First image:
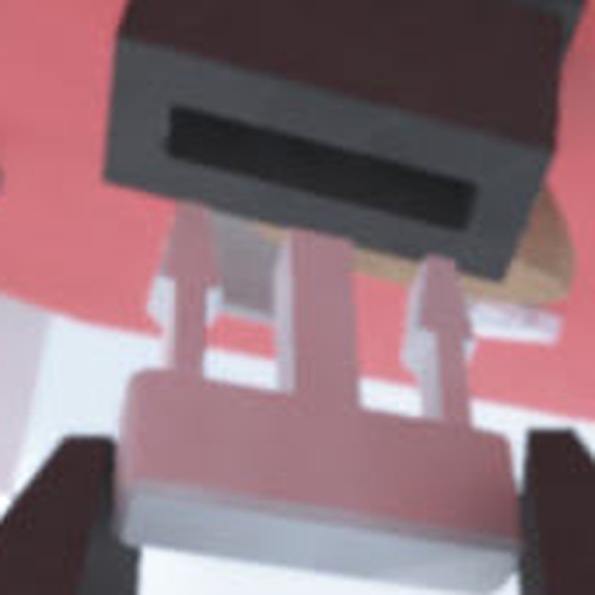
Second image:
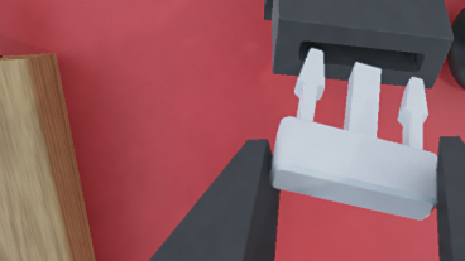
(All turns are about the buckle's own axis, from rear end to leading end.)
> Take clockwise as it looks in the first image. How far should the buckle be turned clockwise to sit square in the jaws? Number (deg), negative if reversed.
-20
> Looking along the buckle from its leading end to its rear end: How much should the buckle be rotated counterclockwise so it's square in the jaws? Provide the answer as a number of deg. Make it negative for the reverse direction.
-20
